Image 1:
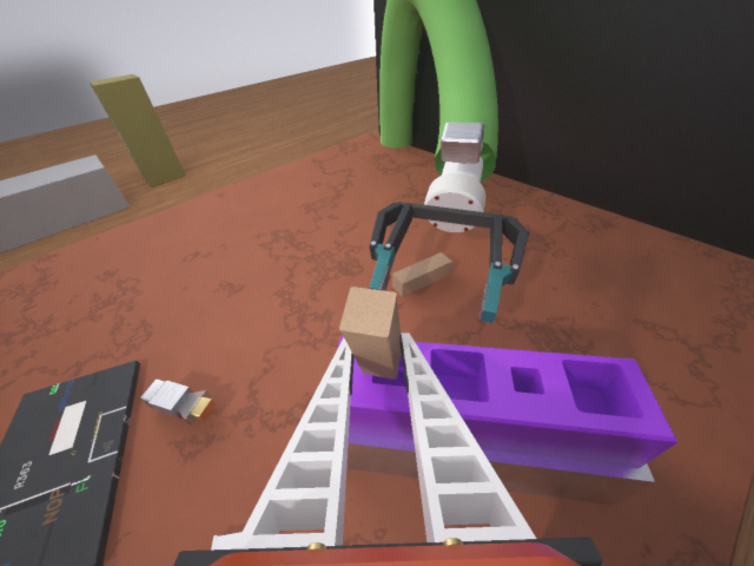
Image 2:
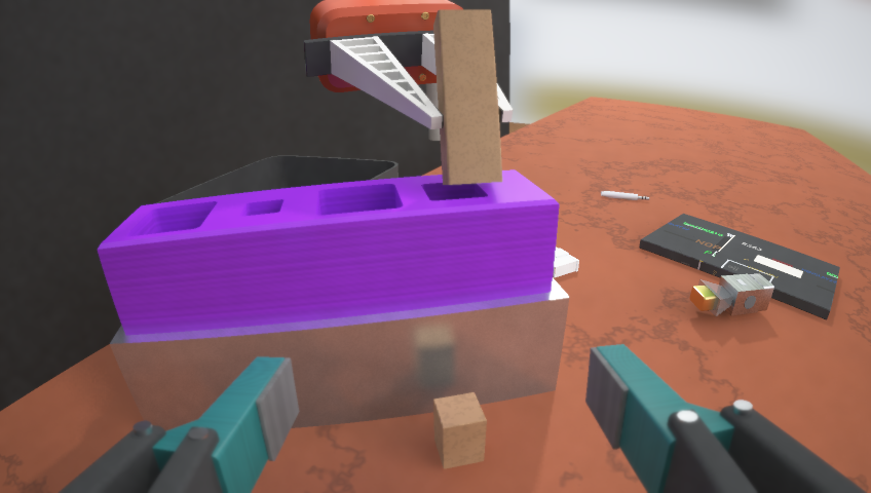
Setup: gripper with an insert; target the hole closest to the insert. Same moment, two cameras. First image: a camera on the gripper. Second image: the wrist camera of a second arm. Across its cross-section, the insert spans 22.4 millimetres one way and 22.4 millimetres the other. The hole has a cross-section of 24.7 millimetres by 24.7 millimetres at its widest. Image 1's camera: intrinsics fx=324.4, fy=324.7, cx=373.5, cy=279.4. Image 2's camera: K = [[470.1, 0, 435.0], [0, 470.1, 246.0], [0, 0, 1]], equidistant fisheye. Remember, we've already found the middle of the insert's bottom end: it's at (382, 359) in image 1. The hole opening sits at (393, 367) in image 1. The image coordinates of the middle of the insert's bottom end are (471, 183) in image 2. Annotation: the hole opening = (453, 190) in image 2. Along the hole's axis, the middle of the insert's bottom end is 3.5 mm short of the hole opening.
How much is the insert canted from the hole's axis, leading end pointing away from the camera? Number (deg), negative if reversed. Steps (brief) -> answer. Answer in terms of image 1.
Leading end at (382, 359)
50 mm back along its center line: (374, 330)
If it were straight, that would be at (378, 307)
The difference has a component of 20.0 px nearer to the camera
At about 1.46 px/mm, that's 20.0 / 1.46 = 13.7 mm
Its rear end leans asin(13.7 / 50) = 16° that way, so its leading end points further from the camera
Answer: 16
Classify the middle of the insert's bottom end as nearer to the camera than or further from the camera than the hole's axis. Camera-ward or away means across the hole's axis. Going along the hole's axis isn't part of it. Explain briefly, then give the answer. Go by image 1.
Image 1: leading end at (382, 359), hole at (393, 367)
Image 2: leading end at (471, 183), hole at (453, 190)
Let g be the gap along the axis, d the offset away from image 1's camera, and s the offset to the right in image 1
s ≈ -6.6 mm
In image 1 it looks 5.3 mm out along the axis: 0.53 g + 0.85 d + 0.02 s = 5.3
In image 2 it looks 2.9 mm out along the axis: 0.95 g - 0.28 d - 0.11 s = 2.9
Solving: g = 3.5 mm, d = 4.2 mm
Answer: further
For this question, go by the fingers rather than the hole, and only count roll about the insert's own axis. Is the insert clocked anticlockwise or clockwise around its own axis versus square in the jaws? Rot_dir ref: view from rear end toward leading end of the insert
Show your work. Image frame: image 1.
Across its leading end, its midline runs from (365, 356) to (399, 362)
Square in the fingers, that would run from (365, 360) to (399, 358)
So it's rolled about 13° clockwise
Answer: clockwise
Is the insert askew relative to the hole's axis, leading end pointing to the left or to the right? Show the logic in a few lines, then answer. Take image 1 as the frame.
Leading end at (382, 359)
50 mm back along its center line: (374, 330)
If it were straight, that would be at (378, 307)
The difference has a component of 5.5 px to the left
At about 1.89 px/mm, that's 5.5 / 1.89 = 2.9 mm
Its rear end leans asin(2.9 / 50) = 3° that way, so its leading end points to the right
Answer: right
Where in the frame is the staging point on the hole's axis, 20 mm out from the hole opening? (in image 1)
(392, 349)
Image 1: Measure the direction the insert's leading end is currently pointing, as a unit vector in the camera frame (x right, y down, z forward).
[0.11, 0.51, 0.85]
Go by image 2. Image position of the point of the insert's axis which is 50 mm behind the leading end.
(464, 68)
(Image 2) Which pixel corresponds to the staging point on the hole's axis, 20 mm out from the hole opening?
(453, 144)
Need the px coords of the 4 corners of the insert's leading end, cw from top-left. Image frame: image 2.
(442, 184), (491, 181), (503, 182), (448, 184)
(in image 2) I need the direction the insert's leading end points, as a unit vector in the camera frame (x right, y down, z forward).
[0.06, 0.99, 0.14]
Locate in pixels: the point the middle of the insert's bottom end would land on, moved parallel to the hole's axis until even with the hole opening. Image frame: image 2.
(471, 191)
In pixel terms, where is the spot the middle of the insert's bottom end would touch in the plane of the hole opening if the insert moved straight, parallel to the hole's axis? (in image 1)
(382, 362)
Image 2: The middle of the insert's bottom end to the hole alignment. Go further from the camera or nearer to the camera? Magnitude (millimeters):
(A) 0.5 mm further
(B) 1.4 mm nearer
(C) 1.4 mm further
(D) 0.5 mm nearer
C
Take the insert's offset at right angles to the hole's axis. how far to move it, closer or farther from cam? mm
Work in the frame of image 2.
farther, 1.4 mm
